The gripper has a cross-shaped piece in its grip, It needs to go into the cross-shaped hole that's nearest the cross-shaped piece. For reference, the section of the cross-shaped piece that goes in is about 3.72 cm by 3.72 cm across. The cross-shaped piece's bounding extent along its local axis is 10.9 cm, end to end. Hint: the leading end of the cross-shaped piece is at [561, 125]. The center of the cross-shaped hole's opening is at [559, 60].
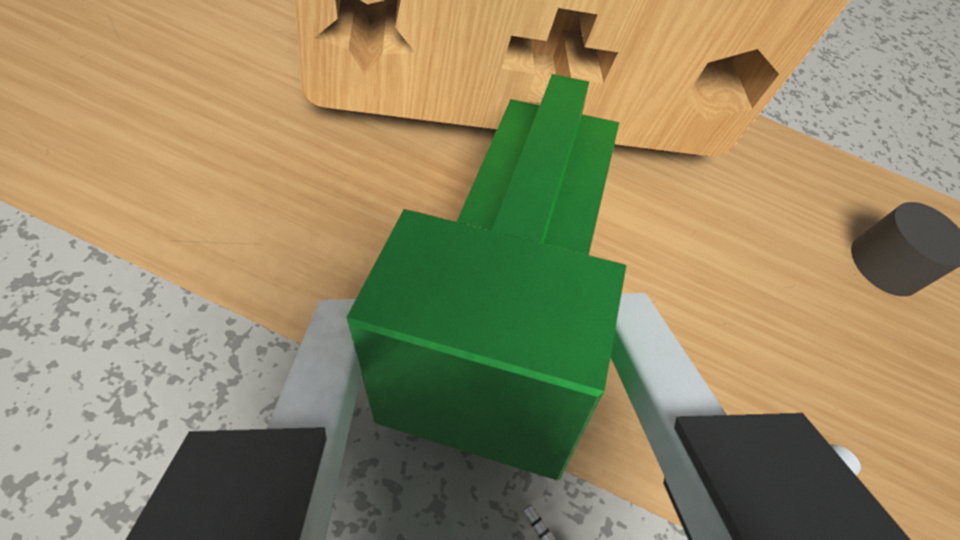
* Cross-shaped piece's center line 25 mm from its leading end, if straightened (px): [570, 180]
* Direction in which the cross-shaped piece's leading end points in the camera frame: [0.29, -0.75, 0.59]

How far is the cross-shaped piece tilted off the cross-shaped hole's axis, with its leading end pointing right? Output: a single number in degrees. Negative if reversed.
16

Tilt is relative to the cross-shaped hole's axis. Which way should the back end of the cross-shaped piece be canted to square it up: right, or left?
It should be canted right.
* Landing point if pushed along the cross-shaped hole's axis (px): [554, 78]

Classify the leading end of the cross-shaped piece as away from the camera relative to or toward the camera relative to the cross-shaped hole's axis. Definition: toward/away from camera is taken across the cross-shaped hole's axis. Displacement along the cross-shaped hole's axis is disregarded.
Away

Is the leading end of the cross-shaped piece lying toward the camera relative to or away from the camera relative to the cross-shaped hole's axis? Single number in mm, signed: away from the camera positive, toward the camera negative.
7.0

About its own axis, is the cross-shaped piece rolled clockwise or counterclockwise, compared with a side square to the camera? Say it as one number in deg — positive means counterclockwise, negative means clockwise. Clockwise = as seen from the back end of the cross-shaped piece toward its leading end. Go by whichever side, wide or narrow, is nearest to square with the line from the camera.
6

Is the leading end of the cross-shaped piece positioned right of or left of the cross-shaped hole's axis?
Left

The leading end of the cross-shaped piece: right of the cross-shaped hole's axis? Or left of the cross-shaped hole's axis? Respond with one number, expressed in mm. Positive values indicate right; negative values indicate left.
-2.8
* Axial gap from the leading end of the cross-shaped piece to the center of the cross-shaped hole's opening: 24.3 mm
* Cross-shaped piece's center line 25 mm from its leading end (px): [545, 172]

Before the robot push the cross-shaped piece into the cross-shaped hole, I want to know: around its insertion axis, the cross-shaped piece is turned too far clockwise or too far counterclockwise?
Too far counterclockwise

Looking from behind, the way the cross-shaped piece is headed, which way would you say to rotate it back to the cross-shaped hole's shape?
Clockwise.

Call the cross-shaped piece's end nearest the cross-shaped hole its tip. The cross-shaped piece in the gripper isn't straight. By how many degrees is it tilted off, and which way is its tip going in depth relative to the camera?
10°, tip away from the camera

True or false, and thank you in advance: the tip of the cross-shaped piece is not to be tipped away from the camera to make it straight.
True
